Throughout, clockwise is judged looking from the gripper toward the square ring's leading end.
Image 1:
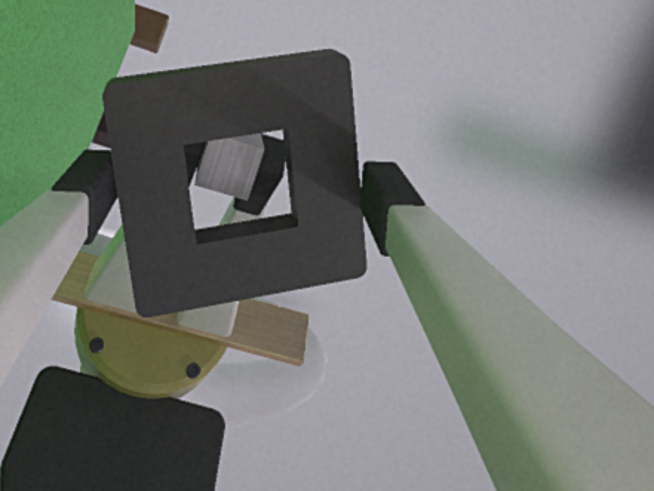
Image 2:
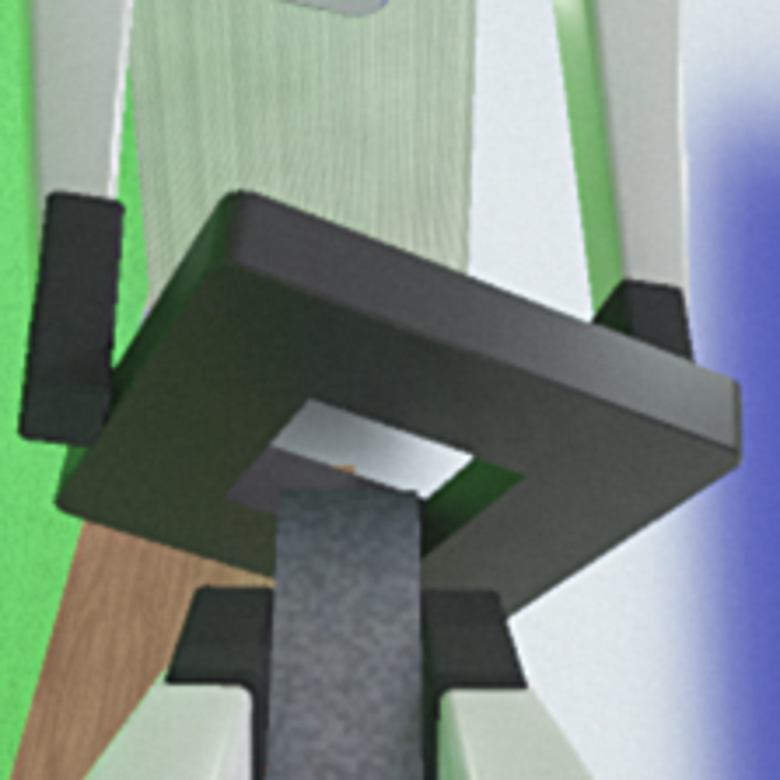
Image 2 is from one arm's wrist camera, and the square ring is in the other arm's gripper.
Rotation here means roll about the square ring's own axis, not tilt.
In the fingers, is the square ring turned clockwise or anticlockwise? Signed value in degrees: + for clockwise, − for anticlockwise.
-9
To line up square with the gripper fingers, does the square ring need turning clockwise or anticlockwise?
clockwise
